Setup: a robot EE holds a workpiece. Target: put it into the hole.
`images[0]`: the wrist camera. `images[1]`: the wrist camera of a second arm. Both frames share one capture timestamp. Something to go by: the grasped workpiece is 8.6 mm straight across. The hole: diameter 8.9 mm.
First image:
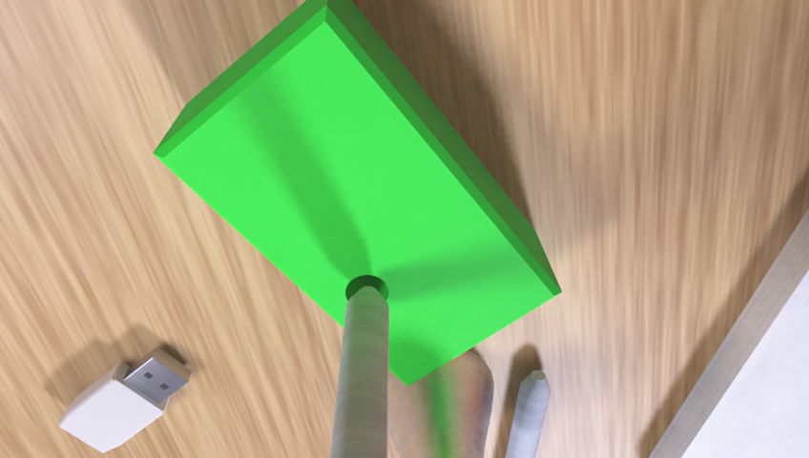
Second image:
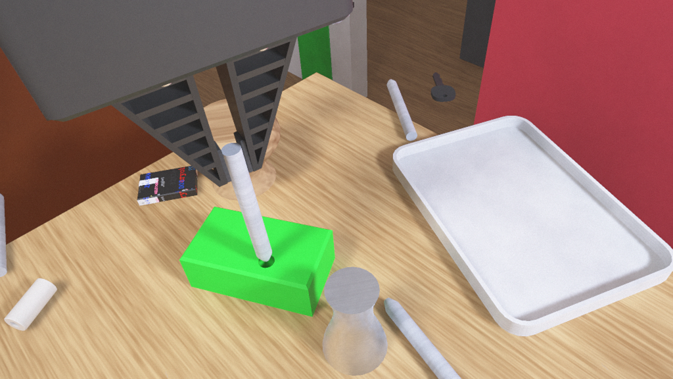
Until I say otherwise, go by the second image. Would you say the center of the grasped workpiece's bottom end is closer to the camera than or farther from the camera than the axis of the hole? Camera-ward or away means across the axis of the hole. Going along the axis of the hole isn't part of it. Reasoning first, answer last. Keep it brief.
The second image: tip at (265, 258), hole at (266, 261)
The first image: tip at (368, 294), hole at (367, 292)
Let g be the gap along the axis, d the offset away from the second image's camera, and s the offset to the right in the second image
s ≈ 0.1 mm
In the second image it looks 1.4 mm out along the axis: 0.62 g + 0.78 d = 1.4
In the first image it looks 0.3 mm out along the axis: 0.59 g - 0.77 d + 0.23 s = 0.3
Solving: g = 1.4 mm, d = 0.7 mm
So: farther
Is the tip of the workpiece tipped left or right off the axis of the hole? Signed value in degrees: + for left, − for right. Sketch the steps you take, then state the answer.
Tip at (265, 258)
50 mm back along its center line: (245, 194)
If it were straight, that would be at (249, 192)
The difference has a component of 4.2 px left
At about 2.18 px/mm, that's 4.2 / 2.18 = 1.9 mm
Its back end leans asin(1.9 / 50) = 2° that way, so its tip points right
So: -2
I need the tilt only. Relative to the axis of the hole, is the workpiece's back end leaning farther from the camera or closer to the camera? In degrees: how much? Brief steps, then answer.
If it were straight, the workpiece would be seen about 39° from end-on
It's seen about 38° from end-on
Its back end leans 39 - 38 = 1° closer to the camera, so its tip points farther from the camera
So: closer, 1°
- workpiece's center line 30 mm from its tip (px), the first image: (362, 402)
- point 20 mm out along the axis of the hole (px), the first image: (367, 358)
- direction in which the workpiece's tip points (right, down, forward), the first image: [-0.01, -0.50, 0.86]
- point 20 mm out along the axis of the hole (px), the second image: (260, 237)
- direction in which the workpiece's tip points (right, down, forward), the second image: [0.09, 0.70, 0.71]
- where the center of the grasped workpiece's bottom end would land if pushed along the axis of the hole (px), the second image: (266, 260)
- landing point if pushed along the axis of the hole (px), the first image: (368, 290)
